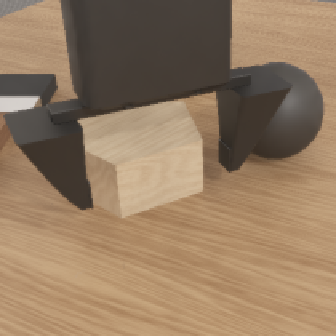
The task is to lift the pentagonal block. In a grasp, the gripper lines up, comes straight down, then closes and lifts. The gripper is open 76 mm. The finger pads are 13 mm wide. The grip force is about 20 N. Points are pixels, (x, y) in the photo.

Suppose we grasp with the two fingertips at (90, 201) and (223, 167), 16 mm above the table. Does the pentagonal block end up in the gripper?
Yes.
